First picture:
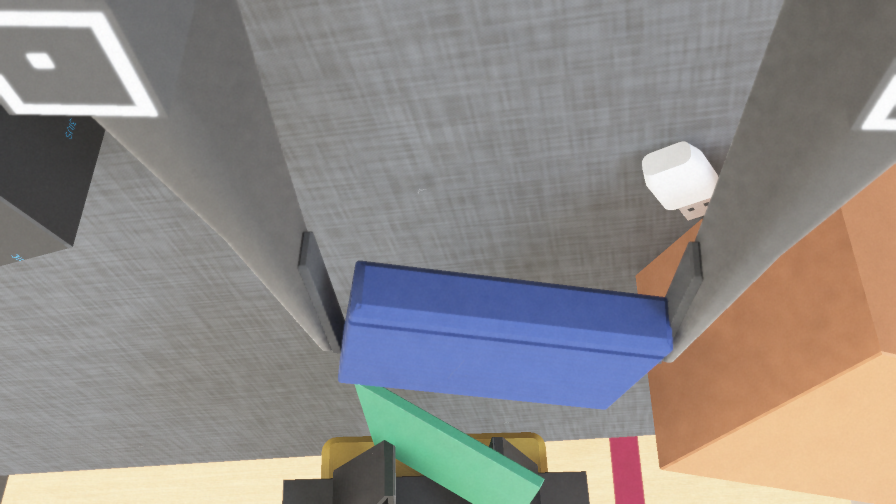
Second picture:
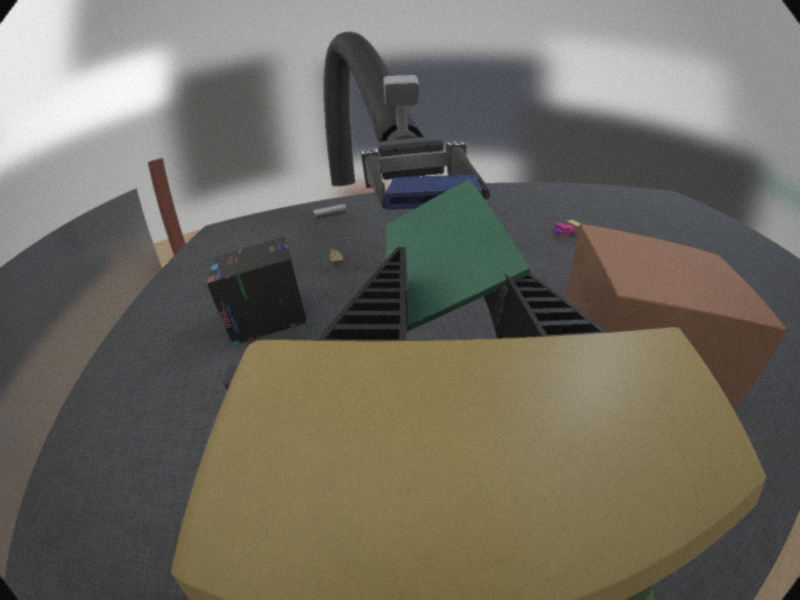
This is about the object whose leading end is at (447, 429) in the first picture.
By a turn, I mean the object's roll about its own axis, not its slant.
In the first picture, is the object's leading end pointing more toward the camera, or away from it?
Toward
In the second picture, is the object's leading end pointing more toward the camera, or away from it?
Away
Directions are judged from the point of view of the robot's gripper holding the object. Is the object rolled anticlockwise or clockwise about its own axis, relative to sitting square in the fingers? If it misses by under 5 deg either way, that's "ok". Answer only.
Anticlockwise
